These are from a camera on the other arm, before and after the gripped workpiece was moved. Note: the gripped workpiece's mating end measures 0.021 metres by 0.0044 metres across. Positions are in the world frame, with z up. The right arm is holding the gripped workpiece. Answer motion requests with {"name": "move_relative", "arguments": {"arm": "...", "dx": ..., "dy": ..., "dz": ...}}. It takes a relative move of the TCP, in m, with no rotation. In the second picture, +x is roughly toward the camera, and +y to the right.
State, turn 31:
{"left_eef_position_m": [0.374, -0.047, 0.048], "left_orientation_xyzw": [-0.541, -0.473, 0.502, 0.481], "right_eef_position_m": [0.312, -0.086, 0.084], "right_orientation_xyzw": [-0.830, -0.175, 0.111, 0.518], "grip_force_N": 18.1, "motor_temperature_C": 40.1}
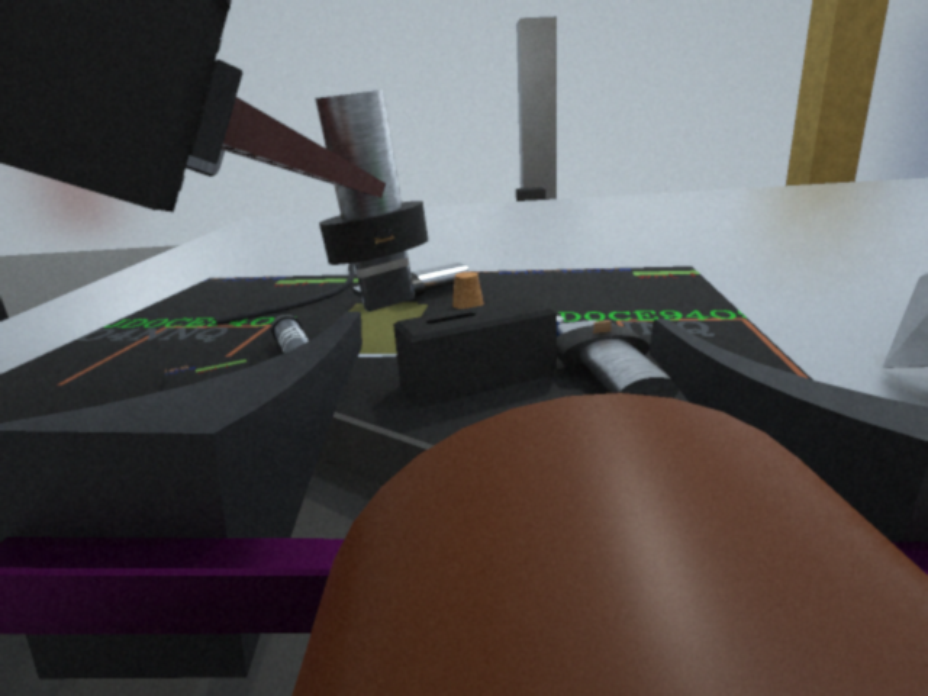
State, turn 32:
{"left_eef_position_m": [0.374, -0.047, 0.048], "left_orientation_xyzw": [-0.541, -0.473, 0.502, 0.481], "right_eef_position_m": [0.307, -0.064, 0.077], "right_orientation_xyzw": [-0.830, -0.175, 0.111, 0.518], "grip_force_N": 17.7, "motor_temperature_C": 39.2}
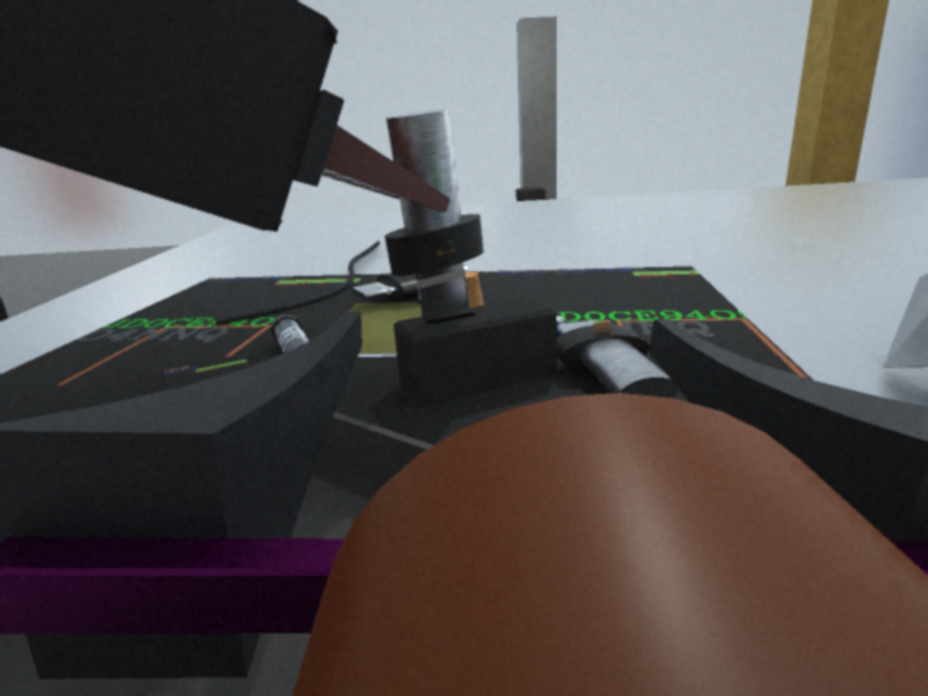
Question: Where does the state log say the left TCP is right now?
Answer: [0.374, -0.047, 0.048]
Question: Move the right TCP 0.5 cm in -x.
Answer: {"name": "move_relative", "arguments": {"arm": "right", "dx": -0.005, "dy": 0.000, "dz": 0.000}}
